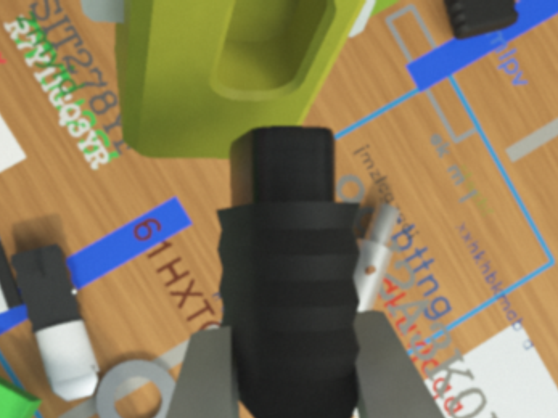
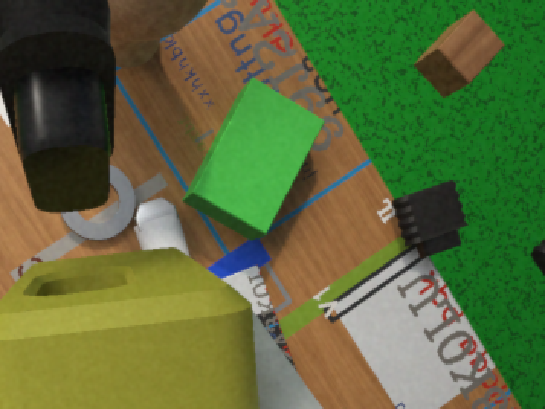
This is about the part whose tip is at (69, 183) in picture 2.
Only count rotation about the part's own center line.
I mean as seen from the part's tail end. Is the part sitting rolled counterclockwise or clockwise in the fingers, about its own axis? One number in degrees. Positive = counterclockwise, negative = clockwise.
-13
